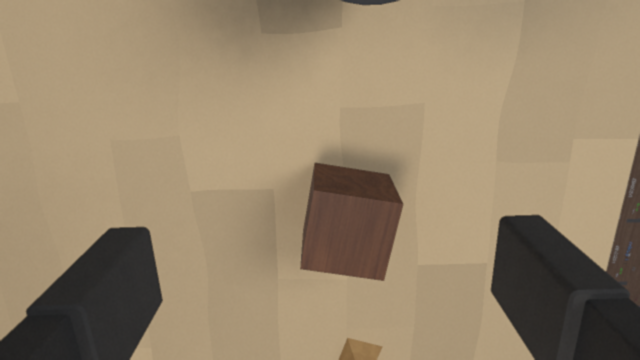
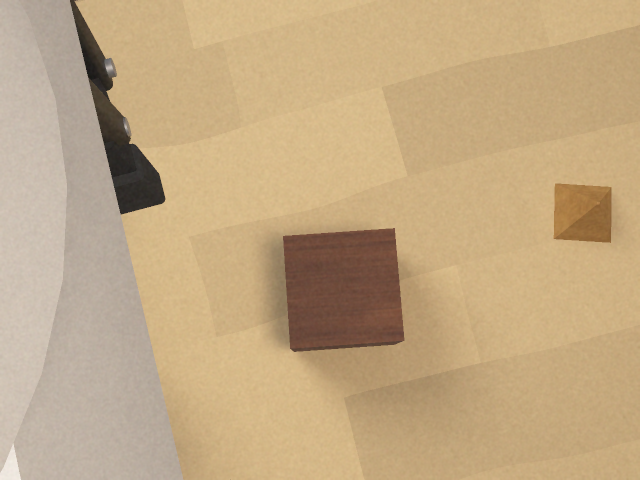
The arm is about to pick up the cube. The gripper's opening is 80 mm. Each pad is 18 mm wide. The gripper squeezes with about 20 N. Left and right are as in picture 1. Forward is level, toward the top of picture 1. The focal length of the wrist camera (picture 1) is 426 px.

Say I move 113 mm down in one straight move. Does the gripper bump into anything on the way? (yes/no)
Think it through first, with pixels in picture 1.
Path of the gripper's tip: [325, 260] to [321, 139]
Height above the table: 174 mm to 61 mm
Nothing is in the way.
Answer: no

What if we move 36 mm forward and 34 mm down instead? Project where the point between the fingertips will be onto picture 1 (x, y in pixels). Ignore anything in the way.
[323, 86]

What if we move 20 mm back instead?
[324, 331]
